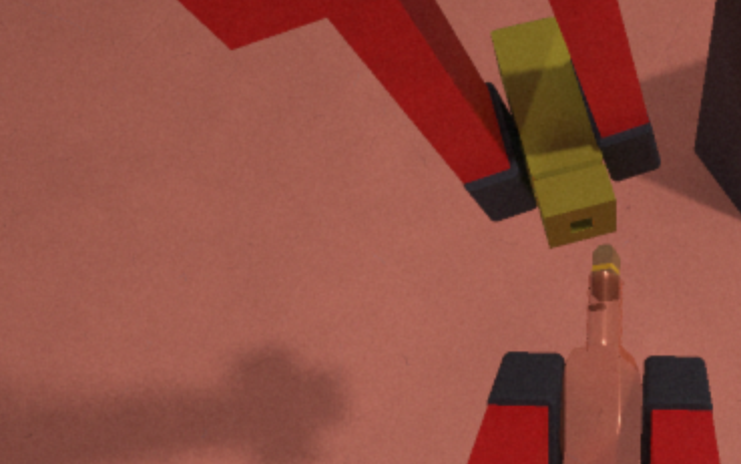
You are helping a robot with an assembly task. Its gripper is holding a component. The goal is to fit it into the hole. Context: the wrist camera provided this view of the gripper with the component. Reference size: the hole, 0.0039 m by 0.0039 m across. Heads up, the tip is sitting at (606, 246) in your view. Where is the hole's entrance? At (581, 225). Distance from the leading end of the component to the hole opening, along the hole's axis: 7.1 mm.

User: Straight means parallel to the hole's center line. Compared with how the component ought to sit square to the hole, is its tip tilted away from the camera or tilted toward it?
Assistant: Away from the camera

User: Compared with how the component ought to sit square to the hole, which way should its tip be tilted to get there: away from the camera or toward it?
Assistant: Toward it

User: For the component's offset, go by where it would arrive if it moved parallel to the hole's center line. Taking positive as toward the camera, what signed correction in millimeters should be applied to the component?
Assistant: -4.2 mm

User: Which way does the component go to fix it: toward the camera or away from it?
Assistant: Away from the camera, 4.2 mm.
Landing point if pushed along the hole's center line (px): (595, 209)

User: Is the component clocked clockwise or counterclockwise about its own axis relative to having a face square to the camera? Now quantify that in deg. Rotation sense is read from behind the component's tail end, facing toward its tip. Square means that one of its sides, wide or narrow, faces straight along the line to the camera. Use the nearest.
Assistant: Unclear from this view: probably between 16° counterclockwise and 60° counterclockwise. A closer look or another angle would help.

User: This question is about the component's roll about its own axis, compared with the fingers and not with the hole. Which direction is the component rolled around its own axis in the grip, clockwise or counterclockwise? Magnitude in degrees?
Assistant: Hard to tell from this view: probably between 13° counterclockwise and 58° counterclockwise. I'd look again from closer, or from another side.

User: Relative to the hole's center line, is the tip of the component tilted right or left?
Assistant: Right

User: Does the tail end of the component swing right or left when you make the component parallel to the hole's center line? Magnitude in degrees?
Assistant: Right, 17°

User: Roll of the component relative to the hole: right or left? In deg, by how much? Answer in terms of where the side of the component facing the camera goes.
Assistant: Unclear from this view: somewhere between 31° left and 14° right. A closer look or another angle would help.
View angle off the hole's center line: 65°
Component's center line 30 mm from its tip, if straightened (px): (659, 415)
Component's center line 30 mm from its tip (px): (601, 422)
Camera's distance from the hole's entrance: 15.9 cm
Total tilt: 17°
